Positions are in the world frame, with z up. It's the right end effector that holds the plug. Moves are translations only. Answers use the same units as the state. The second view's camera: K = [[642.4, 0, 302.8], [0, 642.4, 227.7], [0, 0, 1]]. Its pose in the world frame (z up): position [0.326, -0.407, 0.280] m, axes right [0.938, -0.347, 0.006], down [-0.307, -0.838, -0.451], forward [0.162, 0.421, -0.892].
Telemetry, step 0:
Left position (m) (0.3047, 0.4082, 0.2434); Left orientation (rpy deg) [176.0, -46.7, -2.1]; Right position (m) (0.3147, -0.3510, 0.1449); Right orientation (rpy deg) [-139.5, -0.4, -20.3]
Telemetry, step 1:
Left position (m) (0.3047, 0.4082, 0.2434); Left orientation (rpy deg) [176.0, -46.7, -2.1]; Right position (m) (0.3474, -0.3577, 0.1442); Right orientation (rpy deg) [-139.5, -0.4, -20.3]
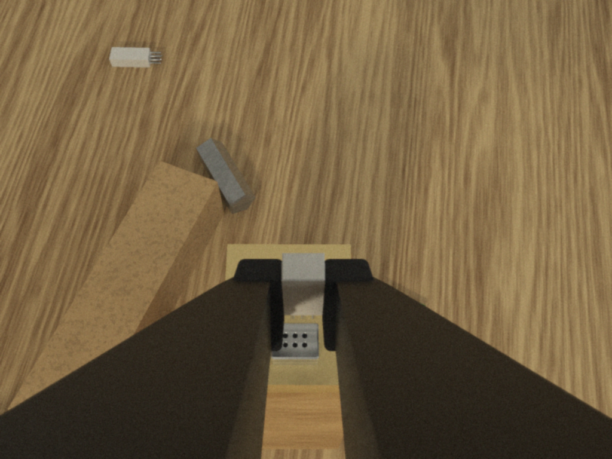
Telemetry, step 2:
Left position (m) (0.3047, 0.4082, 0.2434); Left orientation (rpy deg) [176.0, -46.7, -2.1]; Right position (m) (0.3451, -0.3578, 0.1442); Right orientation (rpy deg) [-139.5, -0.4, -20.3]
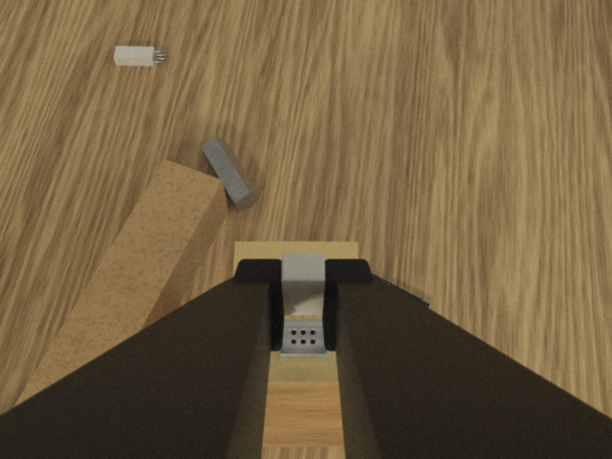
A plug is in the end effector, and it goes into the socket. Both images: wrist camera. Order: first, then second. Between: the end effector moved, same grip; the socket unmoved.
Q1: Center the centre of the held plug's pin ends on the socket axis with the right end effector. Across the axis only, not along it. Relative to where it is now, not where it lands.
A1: (0.0001, -0.0001, 0.0000)

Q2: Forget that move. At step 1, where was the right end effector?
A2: (0.3474, -0.3577, 0.1442)

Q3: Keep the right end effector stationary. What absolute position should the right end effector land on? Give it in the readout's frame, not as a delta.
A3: (0.3451, -0.3578, 0.1442)
